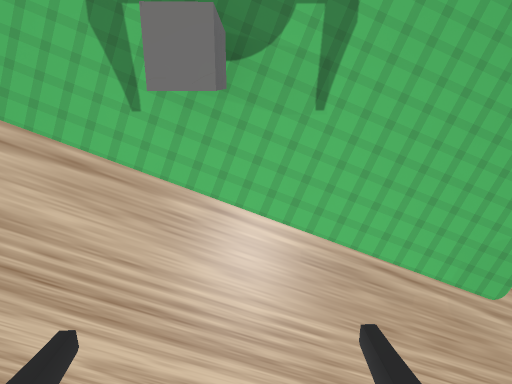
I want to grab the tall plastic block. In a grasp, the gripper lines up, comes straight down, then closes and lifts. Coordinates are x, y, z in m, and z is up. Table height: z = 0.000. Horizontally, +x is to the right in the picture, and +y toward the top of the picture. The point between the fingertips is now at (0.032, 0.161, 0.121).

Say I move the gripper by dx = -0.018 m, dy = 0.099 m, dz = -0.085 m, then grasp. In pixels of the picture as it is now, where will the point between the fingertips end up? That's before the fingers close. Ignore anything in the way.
(190, 48)

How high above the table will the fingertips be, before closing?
0.036 m

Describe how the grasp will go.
It's held firmly, and lifts cleanly.
